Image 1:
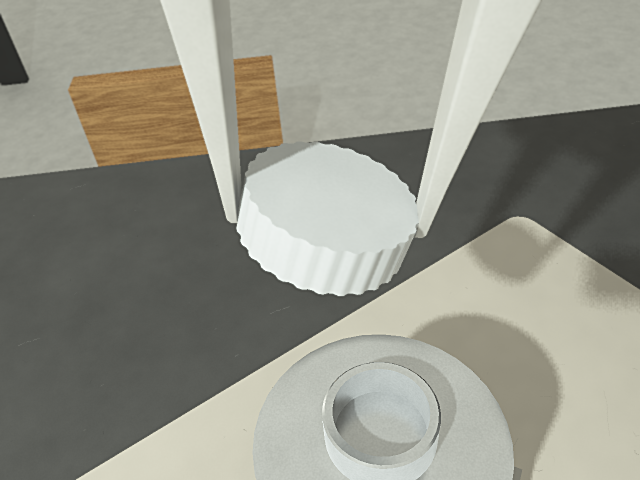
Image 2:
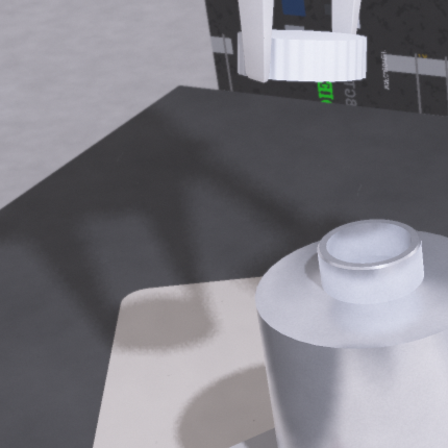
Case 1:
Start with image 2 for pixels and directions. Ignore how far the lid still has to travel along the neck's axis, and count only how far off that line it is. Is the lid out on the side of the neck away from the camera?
No
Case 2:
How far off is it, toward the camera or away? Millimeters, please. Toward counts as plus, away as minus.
+6 mm
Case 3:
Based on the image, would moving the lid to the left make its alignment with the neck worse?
Yes
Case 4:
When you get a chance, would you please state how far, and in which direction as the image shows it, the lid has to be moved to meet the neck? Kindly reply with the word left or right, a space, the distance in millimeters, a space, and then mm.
right 16 mm
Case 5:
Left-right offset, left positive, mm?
16 mm
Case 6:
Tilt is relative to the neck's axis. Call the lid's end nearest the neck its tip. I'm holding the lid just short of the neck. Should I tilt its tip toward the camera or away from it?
Away from the camera.
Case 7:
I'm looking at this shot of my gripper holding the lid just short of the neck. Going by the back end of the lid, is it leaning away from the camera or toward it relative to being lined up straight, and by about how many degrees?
Away from the camera, 16°
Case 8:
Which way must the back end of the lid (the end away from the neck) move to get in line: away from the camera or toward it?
Toward it
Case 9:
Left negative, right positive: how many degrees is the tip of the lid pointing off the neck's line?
-8°
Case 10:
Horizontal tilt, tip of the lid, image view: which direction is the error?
Left
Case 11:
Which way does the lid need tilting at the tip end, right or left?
Right
